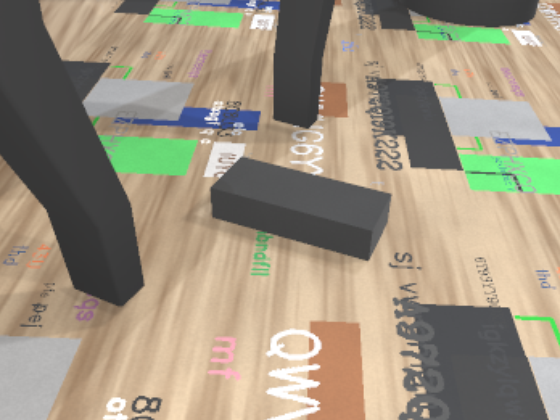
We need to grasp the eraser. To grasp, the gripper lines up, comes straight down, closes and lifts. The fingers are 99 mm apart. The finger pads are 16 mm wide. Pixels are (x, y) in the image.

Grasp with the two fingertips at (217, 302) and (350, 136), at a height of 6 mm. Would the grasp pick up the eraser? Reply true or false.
true
